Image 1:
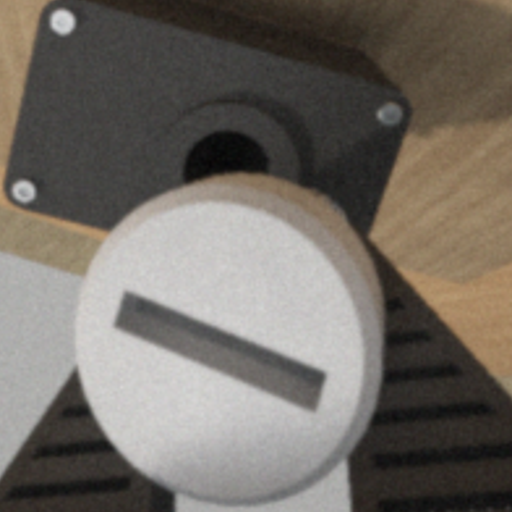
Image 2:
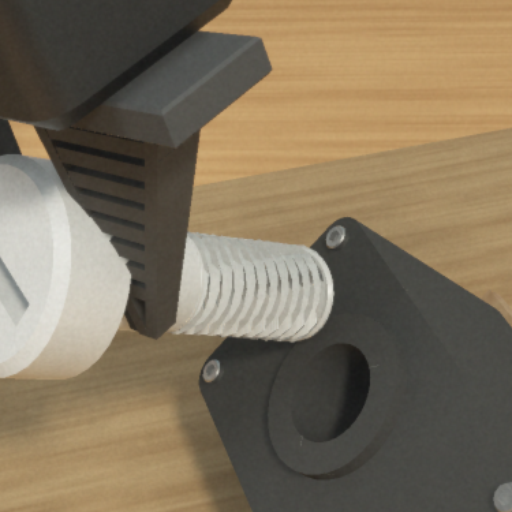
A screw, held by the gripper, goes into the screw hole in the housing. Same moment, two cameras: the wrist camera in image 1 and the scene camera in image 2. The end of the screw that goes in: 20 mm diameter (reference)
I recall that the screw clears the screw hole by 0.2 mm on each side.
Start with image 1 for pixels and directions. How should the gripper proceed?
Tilt the screw's rear end 12 degrees to the right and 17 degrees away from the viewer, pivoting on its tip. Move the screw 17 mm to the left and 14 mm toward the viewer. Then guide it straight in.
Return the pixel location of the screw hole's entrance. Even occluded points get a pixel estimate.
(227, 172)
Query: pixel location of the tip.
(306, 231)
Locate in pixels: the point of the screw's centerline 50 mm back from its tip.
(263, 288)
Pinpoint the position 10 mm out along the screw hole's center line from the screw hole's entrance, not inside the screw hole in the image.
(226, 189)
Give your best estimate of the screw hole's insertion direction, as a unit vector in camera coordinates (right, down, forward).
[-0.02, -0.24, 0.97]
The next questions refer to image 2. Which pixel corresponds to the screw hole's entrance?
(329, 392)
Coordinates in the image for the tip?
(298, 293)
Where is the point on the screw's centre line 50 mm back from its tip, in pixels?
(114, 275)
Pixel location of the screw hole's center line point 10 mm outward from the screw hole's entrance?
(294, 372)
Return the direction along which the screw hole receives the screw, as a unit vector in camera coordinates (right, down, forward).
[0.77, 0.45, 0.45]
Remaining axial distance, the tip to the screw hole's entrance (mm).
5 mm
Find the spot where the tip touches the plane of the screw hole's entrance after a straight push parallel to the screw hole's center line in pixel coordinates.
(315, 303)
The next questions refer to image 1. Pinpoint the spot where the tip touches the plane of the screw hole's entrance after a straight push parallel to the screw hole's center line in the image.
(304, 222)
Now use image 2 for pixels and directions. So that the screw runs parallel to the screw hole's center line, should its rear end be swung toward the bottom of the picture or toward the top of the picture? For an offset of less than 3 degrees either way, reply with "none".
Up
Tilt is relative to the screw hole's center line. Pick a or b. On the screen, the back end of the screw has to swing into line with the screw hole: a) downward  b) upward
b
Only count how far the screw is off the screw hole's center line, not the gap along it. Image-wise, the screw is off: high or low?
High
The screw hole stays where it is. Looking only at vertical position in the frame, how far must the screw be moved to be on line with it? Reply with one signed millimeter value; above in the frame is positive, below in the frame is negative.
-14 mm
